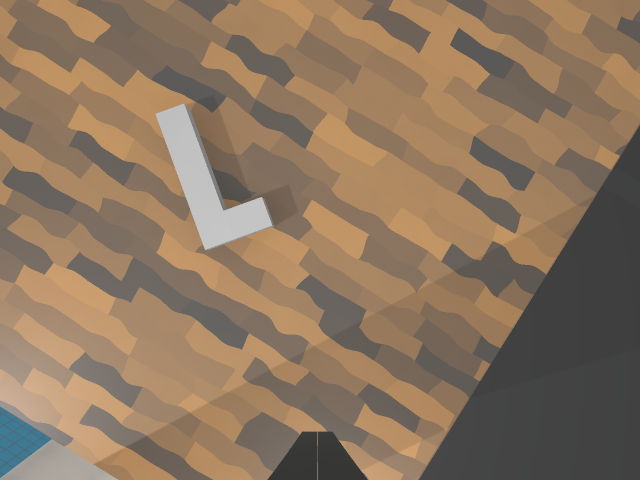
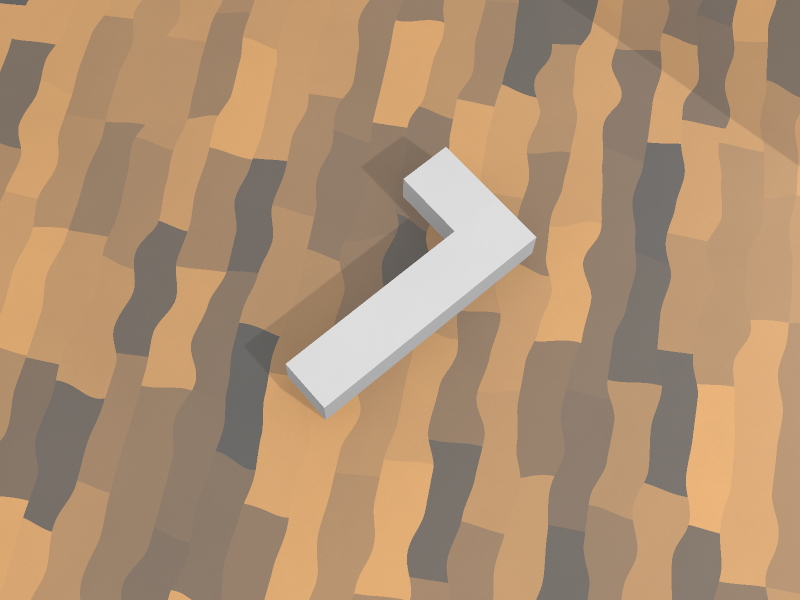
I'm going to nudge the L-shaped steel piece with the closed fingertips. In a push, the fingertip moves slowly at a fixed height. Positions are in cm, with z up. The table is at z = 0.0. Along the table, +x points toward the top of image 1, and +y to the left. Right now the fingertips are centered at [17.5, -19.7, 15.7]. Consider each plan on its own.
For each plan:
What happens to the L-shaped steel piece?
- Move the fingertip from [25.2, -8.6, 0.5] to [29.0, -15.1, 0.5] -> It slides, and turns clockwise by about 30° (seen from above).
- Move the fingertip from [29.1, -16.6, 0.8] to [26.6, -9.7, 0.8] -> It slides, and turns counterclockwise by about 30° (seen from above).
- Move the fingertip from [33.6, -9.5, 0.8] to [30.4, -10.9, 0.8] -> It slides along with almost no turn.
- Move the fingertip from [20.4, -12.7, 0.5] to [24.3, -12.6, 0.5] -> It slides along with almost no turn.
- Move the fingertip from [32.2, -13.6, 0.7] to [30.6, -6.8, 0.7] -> It slides, and turns counterclockwise by about 35° (seen from above).
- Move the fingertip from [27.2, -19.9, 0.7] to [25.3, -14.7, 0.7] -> It slides, and turns clockwise by about 15° (seen from above).
